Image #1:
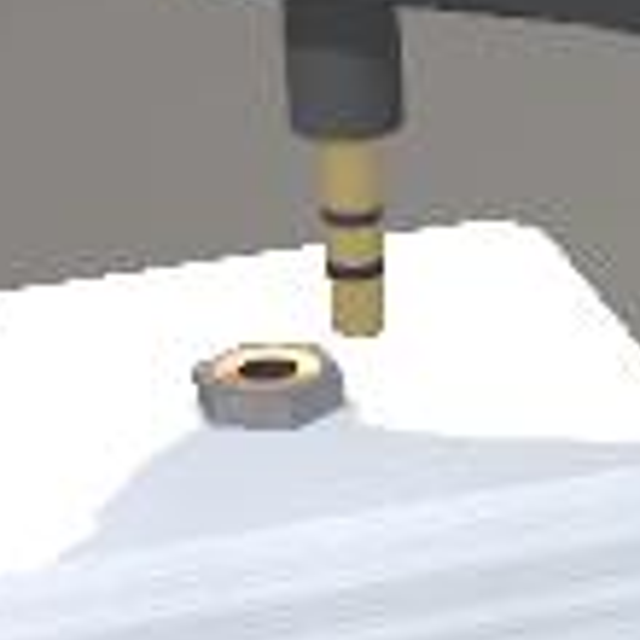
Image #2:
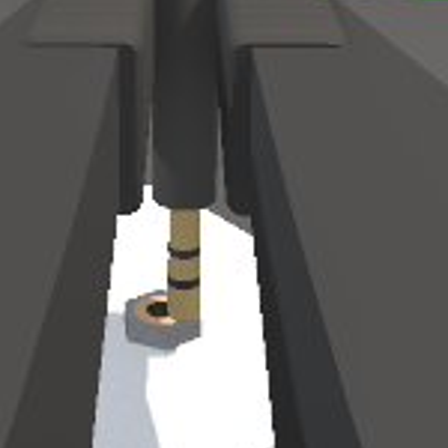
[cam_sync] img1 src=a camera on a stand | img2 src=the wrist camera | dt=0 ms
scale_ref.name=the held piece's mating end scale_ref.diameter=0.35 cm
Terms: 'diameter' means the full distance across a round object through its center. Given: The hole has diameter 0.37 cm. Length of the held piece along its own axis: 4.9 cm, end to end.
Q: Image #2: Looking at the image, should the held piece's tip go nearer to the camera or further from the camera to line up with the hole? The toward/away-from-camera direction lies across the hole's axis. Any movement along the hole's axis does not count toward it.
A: further
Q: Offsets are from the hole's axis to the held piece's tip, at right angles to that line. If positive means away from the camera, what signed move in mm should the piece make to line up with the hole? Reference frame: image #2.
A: +5.1 mm
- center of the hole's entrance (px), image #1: (268, 369)
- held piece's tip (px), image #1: (359, 333)
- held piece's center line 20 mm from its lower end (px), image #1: (341, 28)
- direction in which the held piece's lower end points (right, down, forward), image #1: [-0.02, 0.91, 0.42]
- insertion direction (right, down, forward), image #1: [-0.02, 0.91, 0.42]
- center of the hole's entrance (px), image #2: (162, 309)
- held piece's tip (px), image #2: (183, 317)
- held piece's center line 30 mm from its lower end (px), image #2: (185, 52)
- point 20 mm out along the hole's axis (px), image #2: (162, 142)
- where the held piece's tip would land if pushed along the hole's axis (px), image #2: (183, 334)
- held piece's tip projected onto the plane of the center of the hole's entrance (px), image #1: (361, 362)
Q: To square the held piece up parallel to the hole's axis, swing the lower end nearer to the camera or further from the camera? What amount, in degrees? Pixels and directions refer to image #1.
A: 0.0°
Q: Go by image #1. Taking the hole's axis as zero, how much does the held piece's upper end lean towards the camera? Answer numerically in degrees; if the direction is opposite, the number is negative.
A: 0.0
